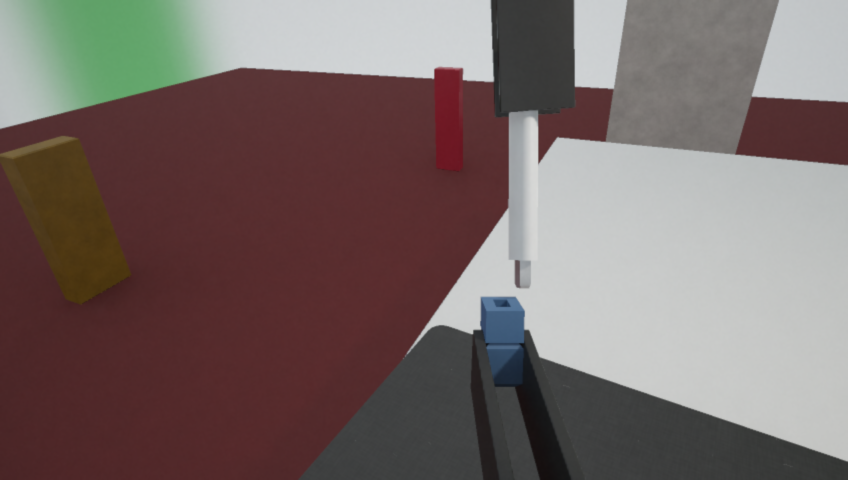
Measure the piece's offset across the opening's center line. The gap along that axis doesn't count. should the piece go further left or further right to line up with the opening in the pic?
further left
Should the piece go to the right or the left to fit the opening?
It should go to the left.
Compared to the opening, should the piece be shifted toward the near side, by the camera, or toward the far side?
Toward the near side, 6 mm.
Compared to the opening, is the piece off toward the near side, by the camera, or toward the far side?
Toward the far side, 6 mm.
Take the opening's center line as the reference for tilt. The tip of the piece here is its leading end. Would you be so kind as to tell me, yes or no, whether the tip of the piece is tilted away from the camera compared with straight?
No
